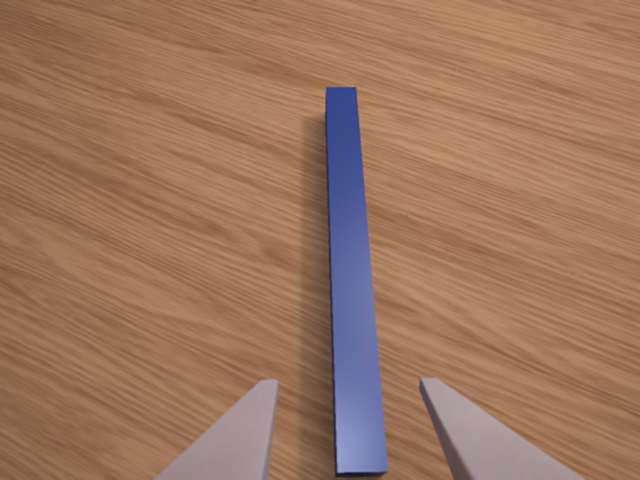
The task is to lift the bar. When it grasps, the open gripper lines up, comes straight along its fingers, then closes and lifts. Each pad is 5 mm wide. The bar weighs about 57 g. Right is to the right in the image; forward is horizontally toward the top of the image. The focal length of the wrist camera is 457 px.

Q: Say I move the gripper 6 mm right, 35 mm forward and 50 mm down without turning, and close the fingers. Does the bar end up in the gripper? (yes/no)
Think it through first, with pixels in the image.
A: Open fingertips: (304, 331) and (399, 330)
Their height above the table: 6 mm
Way in: clear.
The fingers overlap it by 22 mm from their tips.
Width at the pads: 16 mm
Once gripped, the pads press on it head-on.
Weight: about 57 g
Center of mass: (347, 243)
The pads can hold that.
Answer: yes
